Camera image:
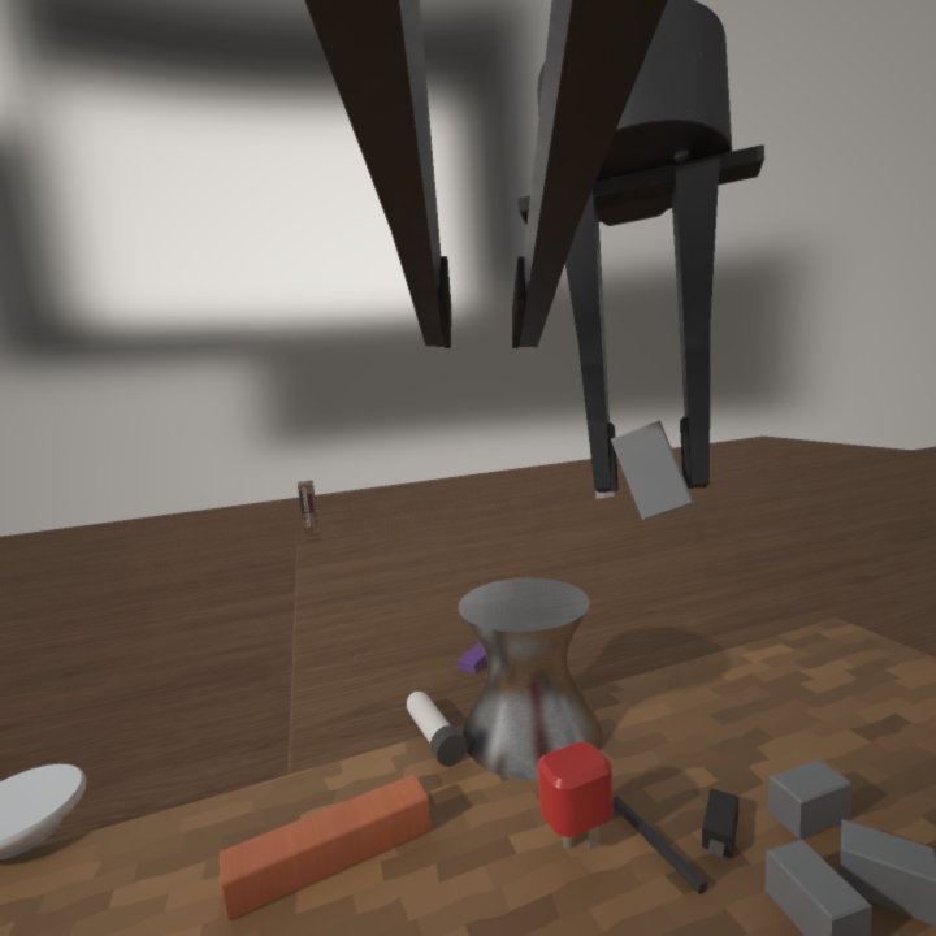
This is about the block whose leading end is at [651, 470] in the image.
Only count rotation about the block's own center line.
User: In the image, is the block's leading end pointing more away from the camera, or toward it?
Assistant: toward
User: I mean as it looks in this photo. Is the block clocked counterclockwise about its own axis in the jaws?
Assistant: yes
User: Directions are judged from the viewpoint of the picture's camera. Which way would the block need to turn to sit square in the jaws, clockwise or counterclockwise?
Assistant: clockwise
